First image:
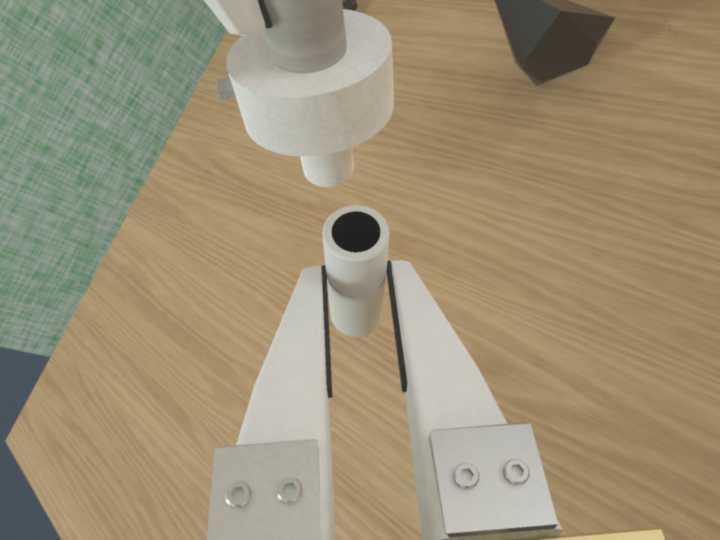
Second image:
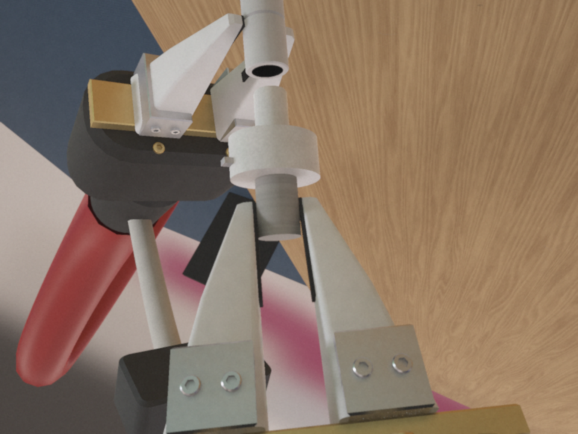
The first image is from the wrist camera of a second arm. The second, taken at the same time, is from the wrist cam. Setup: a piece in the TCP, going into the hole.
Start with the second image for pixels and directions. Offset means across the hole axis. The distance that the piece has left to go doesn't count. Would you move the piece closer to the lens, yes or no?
No

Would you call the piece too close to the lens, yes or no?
Yes

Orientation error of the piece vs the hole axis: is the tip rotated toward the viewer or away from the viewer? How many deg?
7° away

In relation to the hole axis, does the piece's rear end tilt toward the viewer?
Yes

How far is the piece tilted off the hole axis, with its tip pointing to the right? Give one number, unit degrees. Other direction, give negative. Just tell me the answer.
1
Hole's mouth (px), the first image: (356, 231)
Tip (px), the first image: (329, 169)
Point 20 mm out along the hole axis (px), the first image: (355, 171)
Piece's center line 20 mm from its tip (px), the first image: (315, 88)
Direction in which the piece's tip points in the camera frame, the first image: [0.08, 0.56, 0.82]
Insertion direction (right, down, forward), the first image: [0.00, 0.49, 0.87]
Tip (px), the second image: (270, 93)
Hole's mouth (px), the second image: (267, 71)
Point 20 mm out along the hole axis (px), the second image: (272, 130)
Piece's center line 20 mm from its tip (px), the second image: (274, 154)
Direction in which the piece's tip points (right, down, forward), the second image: [-0.07, -0.98, 0.19]
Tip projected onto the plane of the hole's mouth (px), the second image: (267, 58)
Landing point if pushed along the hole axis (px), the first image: (331, 201)

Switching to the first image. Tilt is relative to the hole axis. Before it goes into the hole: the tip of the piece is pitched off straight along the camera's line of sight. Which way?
Toward the lens

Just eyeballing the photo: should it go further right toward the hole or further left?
It should go further right.

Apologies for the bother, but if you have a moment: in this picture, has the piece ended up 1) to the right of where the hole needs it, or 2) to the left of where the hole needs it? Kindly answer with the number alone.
2

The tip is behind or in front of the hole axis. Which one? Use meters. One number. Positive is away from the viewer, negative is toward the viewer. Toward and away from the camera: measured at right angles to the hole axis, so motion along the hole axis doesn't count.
0.0082

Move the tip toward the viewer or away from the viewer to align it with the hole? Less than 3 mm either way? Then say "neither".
Toward
